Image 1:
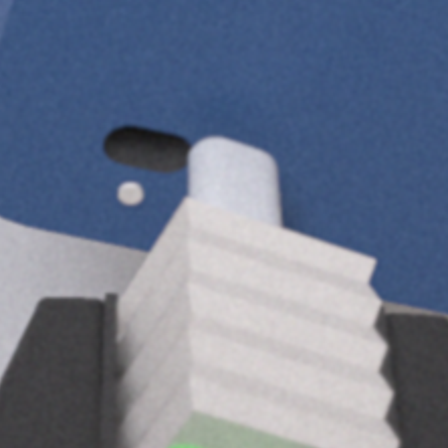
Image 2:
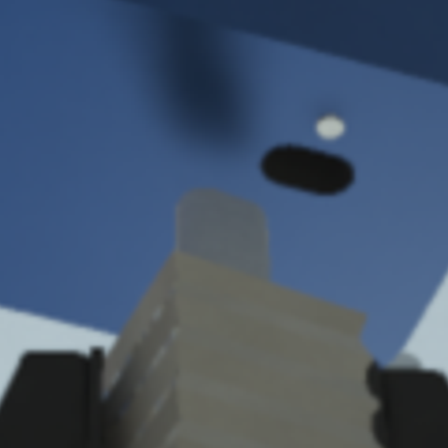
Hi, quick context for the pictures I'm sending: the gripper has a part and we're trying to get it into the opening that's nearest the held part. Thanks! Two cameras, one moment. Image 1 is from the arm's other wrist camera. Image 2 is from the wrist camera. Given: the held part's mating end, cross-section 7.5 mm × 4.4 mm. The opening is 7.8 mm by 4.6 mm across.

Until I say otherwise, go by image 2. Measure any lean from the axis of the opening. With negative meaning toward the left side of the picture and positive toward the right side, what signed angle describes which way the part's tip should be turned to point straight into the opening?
+2°

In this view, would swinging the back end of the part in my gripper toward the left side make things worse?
No

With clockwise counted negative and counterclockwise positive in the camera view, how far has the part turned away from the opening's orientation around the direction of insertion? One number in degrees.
-7°

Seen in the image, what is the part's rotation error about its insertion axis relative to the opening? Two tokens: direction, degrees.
clockwise 7

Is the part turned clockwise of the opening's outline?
Yes.

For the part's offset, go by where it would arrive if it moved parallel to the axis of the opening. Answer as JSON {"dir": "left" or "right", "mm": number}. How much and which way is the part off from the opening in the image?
{"dir": "left", "mm": 6.9}

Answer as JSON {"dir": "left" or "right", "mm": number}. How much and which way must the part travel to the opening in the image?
{"dir": "right", "mm": 6.9}

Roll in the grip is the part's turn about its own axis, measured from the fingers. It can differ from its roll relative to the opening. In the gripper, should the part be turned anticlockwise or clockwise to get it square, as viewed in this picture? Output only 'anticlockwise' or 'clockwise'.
anticlockwise

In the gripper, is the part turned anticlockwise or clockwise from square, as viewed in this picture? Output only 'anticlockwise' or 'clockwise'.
clockwise

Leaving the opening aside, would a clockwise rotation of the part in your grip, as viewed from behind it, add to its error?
Yes

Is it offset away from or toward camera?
Away
